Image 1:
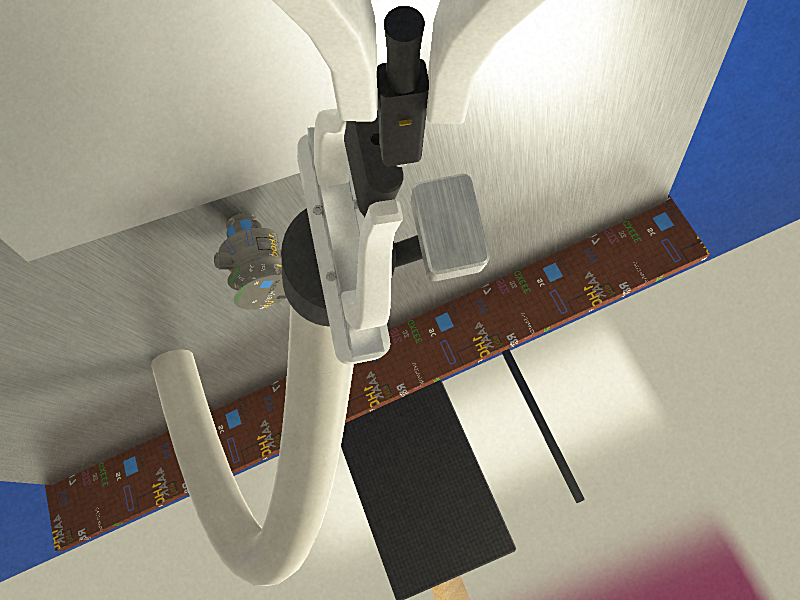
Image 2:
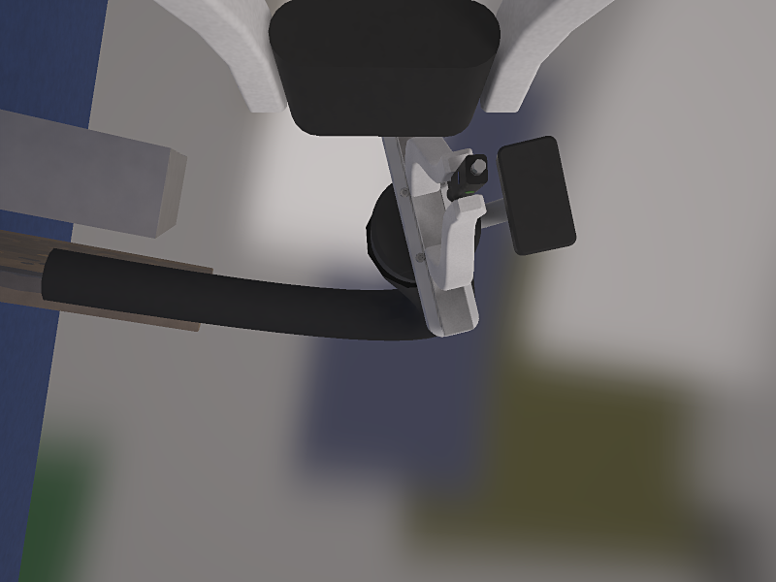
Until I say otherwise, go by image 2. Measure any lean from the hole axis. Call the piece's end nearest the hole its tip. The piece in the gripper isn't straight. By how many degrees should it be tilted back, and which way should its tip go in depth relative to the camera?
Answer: 9°, tip away from the camera

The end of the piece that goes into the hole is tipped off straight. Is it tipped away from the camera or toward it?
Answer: toward

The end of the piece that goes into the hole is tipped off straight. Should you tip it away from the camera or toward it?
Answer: away

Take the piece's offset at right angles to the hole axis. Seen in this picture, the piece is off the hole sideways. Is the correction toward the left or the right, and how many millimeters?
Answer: Toward the left, 25.0 mm

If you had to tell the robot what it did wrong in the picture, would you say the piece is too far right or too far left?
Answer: I'd say it's too far right.

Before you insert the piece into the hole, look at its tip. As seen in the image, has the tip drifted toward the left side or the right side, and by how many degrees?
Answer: The right side, 3 degrees

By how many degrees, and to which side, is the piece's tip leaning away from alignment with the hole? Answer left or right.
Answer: 3 degrees, right

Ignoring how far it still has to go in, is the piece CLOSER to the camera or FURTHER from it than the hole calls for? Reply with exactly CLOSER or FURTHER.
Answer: FURTHER

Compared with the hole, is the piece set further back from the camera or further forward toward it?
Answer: Further back
